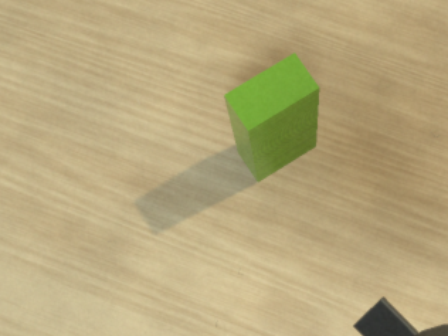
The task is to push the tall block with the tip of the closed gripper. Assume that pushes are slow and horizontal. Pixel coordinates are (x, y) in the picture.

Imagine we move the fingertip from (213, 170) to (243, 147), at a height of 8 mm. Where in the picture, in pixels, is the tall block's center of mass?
(274, 123)

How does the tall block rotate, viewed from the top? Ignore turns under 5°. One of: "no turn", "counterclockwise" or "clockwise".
clockwise
